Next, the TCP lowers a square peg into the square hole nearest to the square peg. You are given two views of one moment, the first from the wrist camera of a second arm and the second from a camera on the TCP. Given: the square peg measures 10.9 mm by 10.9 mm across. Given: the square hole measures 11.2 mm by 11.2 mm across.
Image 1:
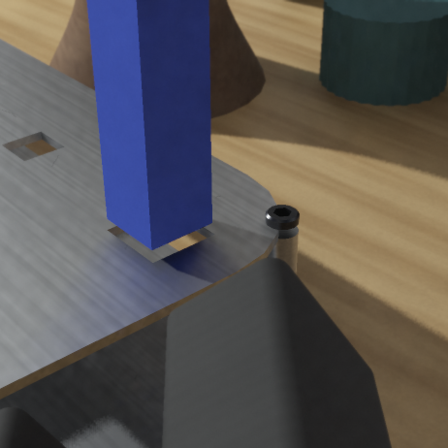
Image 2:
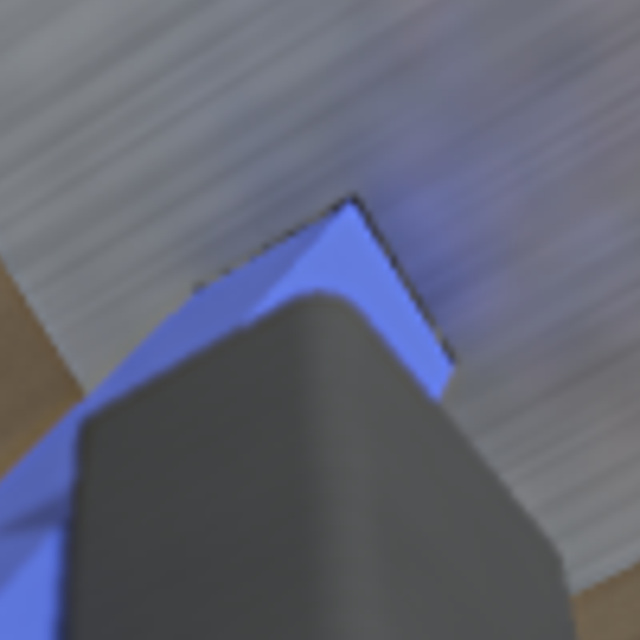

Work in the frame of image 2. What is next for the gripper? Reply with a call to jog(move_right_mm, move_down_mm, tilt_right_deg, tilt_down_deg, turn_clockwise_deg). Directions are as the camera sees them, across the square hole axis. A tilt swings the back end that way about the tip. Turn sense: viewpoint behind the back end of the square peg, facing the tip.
jog(-0.1, 0.1, 0, 0, 0)
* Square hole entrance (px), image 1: (160, 232)
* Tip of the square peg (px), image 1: (159, 223)
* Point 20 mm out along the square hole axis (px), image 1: (154, 105)
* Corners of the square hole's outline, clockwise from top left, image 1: (106, 230), (167, 204), (215, 234), (152, 262)
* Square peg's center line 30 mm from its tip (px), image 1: (148, 21)
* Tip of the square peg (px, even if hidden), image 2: (322, 329)
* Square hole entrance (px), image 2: (324, 324)
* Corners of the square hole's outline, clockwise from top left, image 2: (192, 288), (355, 192), (458, 361), (294, 452)
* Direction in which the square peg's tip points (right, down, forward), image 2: [0.24, -0.22, 0.95]
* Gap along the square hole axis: 1 mm
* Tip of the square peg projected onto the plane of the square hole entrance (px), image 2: (327, 323)
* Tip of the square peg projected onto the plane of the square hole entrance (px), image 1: (160, 231)
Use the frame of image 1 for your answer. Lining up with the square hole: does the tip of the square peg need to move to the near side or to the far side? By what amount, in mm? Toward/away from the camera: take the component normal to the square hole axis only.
0 mm
